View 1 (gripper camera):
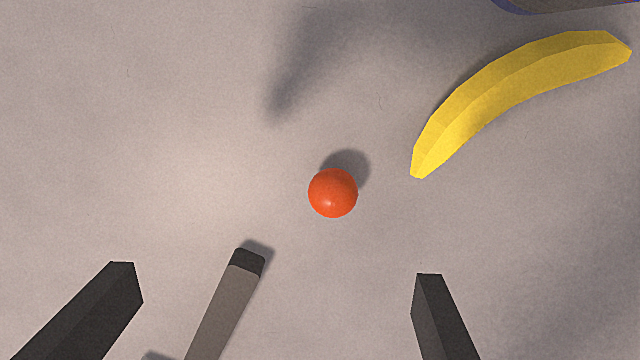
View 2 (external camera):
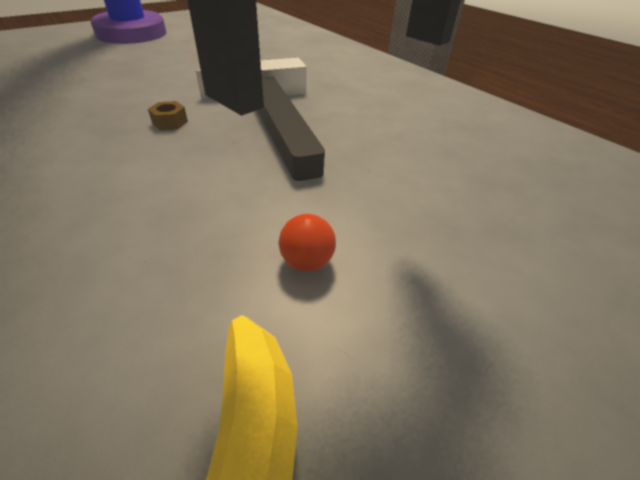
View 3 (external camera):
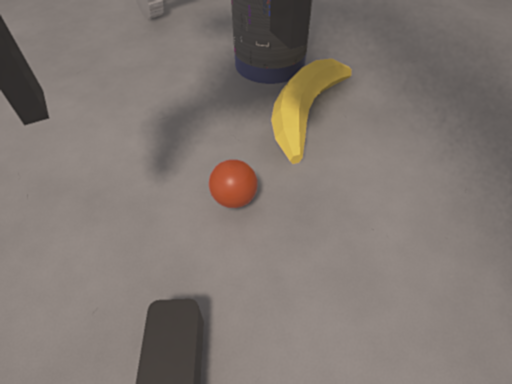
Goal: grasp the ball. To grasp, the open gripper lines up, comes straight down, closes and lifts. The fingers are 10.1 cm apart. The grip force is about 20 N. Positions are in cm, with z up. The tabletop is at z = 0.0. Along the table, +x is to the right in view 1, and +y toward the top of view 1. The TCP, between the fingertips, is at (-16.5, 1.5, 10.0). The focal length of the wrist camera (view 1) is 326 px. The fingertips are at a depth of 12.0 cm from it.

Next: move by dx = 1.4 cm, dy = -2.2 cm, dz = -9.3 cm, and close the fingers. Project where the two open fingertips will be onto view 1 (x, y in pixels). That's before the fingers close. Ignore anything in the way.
(244, 213) and (398, 218)

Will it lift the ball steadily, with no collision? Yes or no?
No
